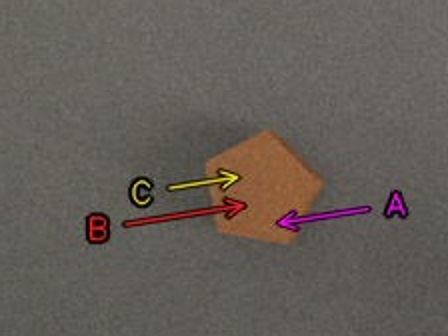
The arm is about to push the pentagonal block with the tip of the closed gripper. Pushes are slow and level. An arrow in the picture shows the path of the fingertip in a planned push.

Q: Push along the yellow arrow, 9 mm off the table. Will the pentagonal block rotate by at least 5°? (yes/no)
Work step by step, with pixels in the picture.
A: The push goes from (169, 188) to (237, 177).
In the picture, it goes mostly right.
The center of mass is at (263, 189).
The push's line passes above the center of mass.
Pushing right, above the center of mass, turns it clockwise.
Answer: yes
